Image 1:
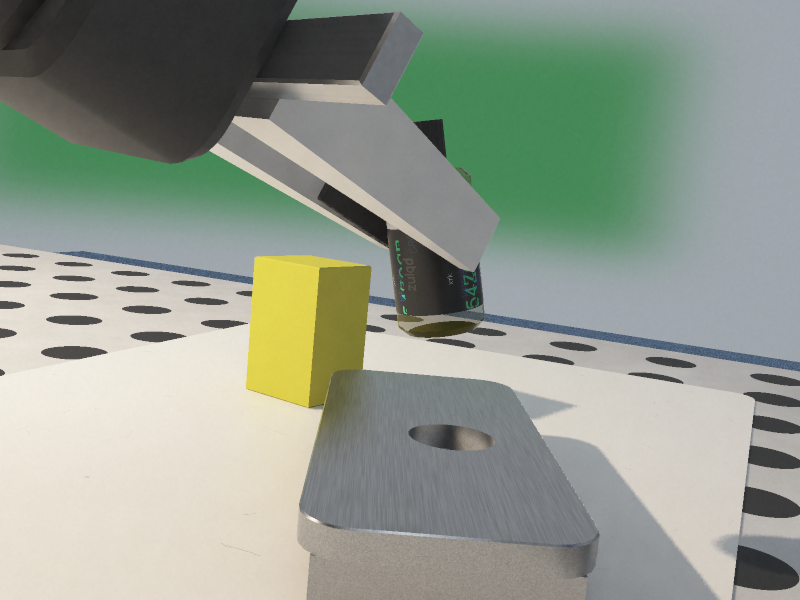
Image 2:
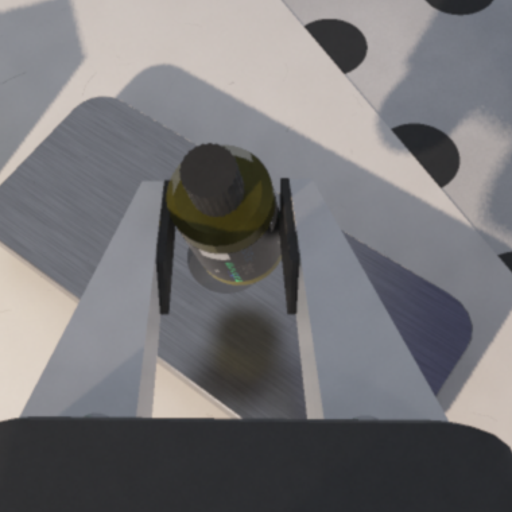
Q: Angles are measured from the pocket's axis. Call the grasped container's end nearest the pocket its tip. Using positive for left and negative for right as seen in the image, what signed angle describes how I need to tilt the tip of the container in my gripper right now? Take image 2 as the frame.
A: 6°

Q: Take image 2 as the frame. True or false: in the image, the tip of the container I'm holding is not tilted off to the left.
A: True

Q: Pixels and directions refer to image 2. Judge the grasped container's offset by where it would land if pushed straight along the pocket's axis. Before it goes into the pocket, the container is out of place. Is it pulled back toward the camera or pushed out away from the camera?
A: Pulled back

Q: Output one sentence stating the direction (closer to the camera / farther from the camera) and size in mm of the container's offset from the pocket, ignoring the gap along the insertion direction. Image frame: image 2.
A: The container is 11.8 mm closer to the camera.

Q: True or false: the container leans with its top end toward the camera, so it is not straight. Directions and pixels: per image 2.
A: True

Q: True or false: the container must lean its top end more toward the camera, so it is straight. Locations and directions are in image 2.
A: False

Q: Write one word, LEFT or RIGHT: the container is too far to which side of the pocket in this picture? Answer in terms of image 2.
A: RIGHT

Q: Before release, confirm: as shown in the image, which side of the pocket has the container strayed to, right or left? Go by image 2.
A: Right

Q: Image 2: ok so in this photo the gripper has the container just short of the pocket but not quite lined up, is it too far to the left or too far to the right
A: too far to the right
